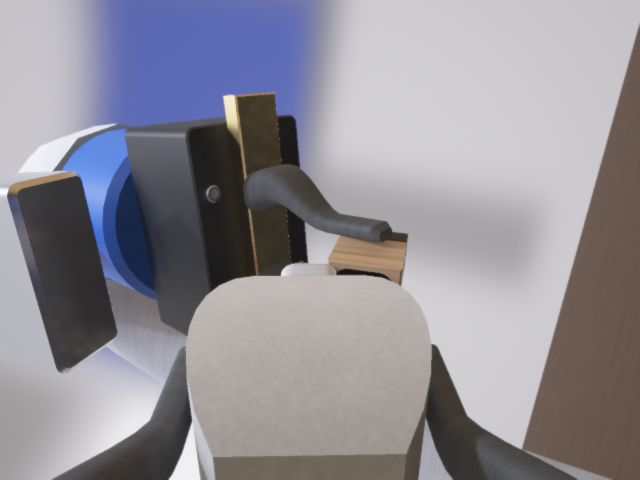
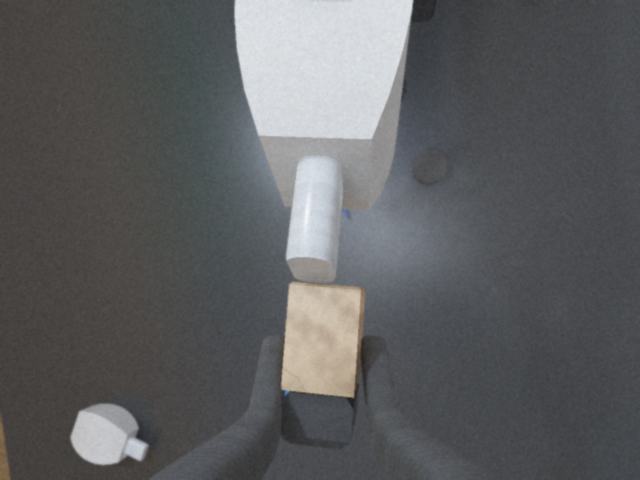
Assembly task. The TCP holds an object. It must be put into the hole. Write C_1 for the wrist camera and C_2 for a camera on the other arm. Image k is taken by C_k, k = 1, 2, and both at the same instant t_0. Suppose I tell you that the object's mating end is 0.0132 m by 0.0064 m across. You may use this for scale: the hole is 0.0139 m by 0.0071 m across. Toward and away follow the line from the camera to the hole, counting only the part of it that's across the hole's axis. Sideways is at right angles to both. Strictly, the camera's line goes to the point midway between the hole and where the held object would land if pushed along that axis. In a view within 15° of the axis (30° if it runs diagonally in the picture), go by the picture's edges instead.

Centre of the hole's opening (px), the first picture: [362, 284]
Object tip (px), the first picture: [309, 275]
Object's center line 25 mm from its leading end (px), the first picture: [309, 335]
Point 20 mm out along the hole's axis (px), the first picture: [347, 331]
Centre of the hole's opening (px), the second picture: [331, 285]
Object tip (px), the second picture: [311, 271]
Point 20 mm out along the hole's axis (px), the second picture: [339, 169]
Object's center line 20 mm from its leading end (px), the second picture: [324, 149]
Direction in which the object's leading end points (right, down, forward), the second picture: [-0.09, 0.93, -0.35]
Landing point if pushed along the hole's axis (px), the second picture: [310, 283]
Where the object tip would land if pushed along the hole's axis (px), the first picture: [310, 271]
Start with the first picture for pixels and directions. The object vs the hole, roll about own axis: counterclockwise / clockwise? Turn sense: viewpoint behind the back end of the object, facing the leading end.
Counterclockwise
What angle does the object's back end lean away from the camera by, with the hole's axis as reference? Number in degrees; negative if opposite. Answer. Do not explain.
-5
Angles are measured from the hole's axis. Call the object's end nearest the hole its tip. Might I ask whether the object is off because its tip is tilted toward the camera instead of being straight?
No
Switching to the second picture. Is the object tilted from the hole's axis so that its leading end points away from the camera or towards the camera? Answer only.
Towards
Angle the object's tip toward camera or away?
away
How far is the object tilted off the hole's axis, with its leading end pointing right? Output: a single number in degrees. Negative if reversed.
-1
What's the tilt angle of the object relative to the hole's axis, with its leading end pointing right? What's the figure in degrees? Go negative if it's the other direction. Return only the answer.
-1
